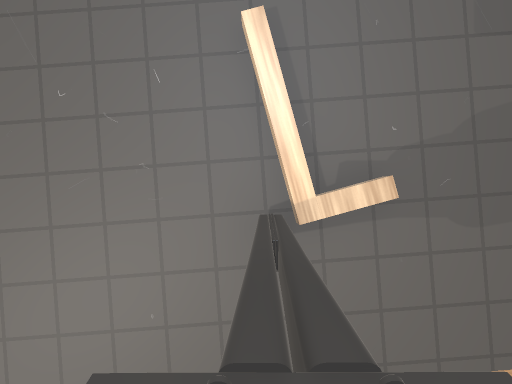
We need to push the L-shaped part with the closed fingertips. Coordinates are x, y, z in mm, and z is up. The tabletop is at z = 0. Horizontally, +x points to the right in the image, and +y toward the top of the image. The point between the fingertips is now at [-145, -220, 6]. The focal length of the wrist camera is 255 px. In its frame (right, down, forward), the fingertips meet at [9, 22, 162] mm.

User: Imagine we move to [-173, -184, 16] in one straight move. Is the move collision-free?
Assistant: Yes
